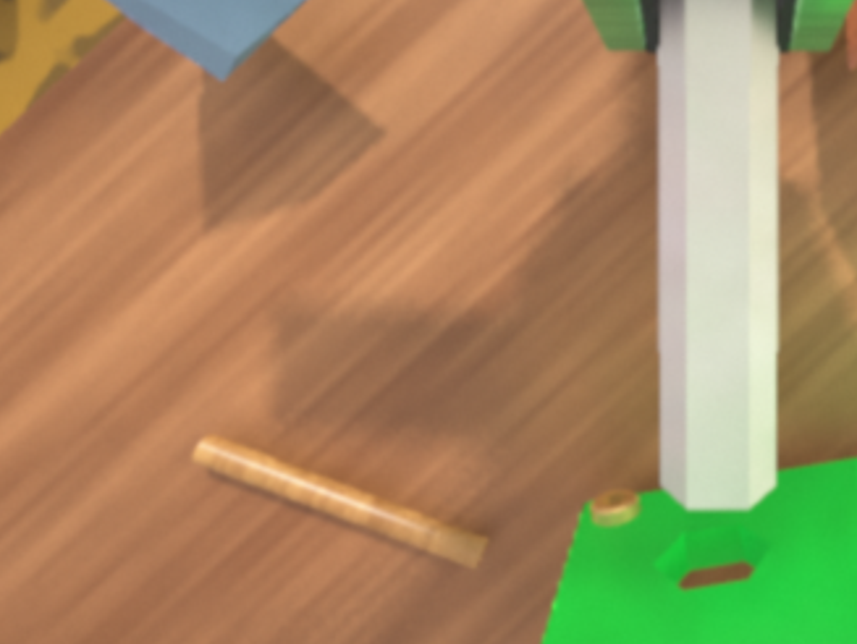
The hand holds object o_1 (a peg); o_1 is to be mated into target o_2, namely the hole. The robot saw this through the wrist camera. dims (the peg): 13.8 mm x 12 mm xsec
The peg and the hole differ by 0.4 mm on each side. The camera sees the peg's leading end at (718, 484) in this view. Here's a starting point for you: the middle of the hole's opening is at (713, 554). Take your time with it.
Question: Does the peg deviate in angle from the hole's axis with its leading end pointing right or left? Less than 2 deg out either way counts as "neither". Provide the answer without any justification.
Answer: Left

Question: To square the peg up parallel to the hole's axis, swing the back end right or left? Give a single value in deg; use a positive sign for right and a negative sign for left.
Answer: -8

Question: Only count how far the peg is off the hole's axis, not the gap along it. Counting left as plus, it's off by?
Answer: -1.8 mm

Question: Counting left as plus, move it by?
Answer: 1.8 mm

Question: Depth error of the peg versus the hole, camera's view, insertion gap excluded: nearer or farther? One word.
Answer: nearer

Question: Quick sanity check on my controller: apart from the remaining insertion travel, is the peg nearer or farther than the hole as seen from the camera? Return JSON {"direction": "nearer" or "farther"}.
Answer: {"direction": "nearer"}

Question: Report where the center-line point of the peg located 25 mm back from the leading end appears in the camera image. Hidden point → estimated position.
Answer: (718, 277)

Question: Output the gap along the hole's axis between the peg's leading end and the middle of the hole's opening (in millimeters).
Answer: 8.8

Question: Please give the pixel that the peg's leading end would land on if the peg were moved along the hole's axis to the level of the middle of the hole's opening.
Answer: (728, 555)
